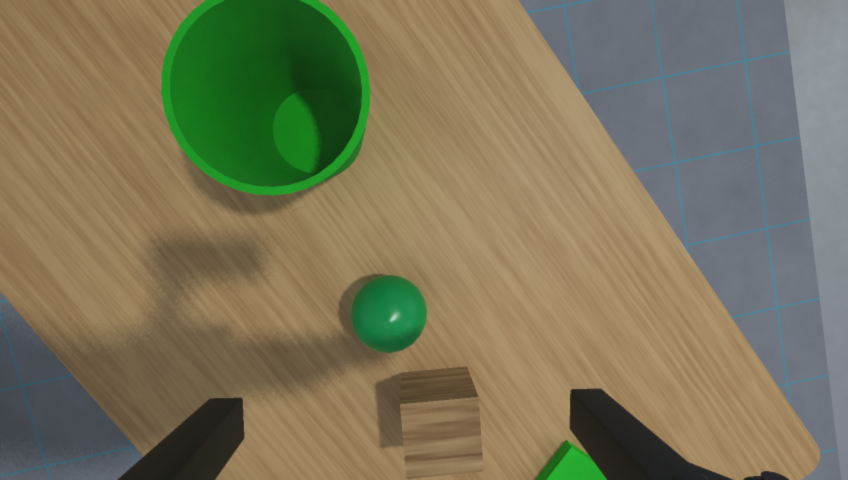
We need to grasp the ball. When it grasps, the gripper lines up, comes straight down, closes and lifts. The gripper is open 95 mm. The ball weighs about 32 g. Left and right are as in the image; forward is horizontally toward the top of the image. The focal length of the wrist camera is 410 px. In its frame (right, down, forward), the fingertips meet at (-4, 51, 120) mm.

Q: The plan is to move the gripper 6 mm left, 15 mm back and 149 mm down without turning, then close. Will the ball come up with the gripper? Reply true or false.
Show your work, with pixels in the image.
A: Open fingertips: (325, 323) and (470, 320)
Their height above the table: 7 mm
Way in: clear.
The fingers overlap it by 39 mm from their tips.
Width at the pads: 45 mm
Once gripped, the pads press on it about 10° from head-on.
Weight: about 32 g
Center of mass: (389, 313), 10 mm horizontally from the middle of where it's gripped
The pads can hold that.
Answer: true

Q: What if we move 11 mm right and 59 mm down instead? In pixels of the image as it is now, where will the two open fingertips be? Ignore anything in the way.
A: (322, 347) and (540, 342)

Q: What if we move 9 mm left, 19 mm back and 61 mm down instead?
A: (280, 389) and (495, 384)

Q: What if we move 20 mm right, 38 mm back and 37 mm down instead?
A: (338, 464) and (581, 456)
